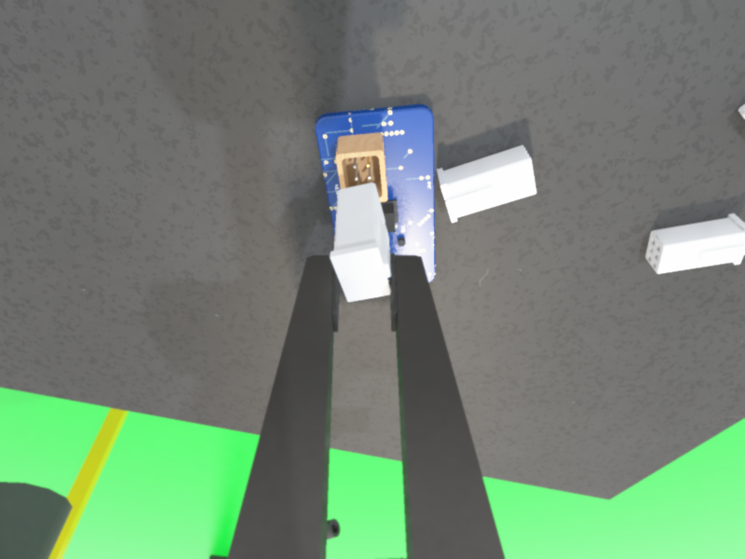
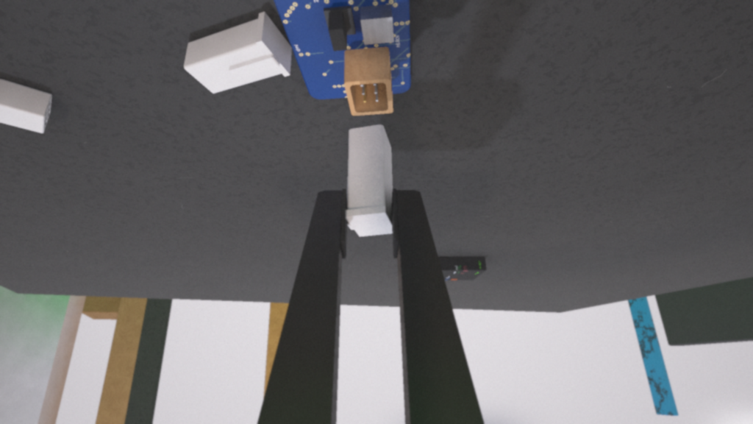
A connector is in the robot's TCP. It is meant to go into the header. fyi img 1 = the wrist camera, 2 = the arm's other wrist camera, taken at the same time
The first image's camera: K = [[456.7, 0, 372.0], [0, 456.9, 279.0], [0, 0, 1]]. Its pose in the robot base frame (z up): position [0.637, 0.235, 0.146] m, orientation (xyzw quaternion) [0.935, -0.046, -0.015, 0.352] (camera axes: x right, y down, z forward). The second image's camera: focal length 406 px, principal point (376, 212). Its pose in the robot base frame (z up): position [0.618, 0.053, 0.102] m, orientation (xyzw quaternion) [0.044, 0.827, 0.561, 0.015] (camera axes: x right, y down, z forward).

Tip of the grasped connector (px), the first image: (362, 206)
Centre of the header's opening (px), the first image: (362, 178)
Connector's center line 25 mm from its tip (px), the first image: (362, 263)
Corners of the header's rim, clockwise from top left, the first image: (340, 158), (378, 155), (382, 197), (347, 200)
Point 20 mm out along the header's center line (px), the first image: (361, 213)
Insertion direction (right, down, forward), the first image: [0.00, -0.66, 0.75]
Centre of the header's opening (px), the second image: (369, 98)
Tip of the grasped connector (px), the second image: (370, 139)
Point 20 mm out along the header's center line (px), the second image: (371, 150)
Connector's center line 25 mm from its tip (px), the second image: (371, 210)
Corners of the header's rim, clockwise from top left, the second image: (349, 85), (385, 82), (388, 110), (355, 113)
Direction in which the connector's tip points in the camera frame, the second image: [-0.01, -0.91, 0.41]
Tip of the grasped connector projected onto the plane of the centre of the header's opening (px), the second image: (369, 98)
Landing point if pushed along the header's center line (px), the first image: (362, 179)

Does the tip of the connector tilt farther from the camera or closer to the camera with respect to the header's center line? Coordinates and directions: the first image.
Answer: Closer

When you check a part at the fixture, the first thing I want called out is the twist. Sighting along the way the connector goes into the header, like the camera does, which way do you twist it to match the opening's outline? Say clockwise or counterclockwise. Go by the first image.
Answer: clockwise

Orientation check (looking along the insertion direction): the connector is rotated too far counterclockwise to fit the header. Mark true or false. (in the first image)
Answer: True

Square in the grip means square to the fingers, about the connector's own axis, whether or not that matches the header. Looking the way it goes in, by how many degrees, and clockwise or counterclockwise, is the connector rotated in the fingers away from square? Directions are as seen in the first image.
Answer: It's rotated 14° counterclockwise away from square.
